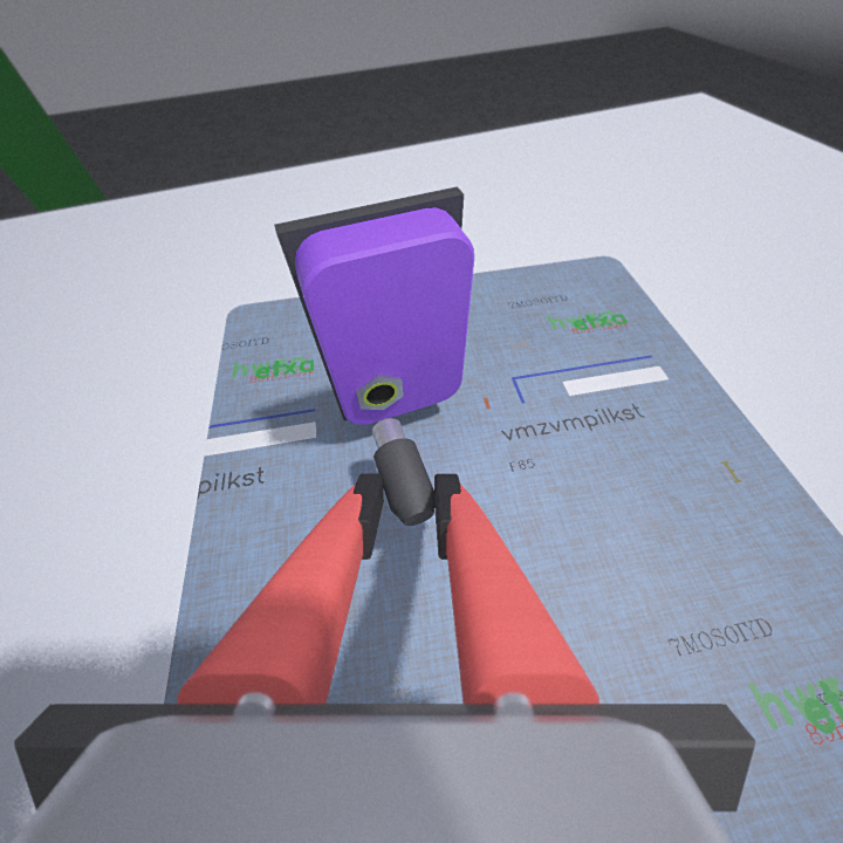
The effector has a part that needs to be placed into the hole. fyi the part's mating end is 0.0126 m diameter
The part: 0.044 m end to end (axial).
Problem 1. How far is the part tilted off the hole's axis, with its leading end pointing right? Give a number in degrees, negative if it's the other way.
0
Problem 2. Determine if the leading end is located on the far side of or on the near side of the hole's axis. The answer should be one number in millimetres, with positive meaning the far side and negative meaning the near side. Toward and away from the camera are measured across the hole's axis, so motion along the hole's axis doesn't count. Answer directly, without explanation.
2
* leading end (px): (385, 424)
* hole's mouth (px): (380, 394)
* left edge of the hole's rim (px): (367, 399)
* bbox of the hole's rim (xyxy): [366, 384, 394, 404]
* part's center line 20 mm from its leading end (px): (399, 463)
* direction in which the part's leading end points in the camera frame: [-0.34, -0.78, 0.53]
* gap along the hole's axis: 14 mm
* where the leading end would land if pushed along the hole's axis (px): (375, 399)
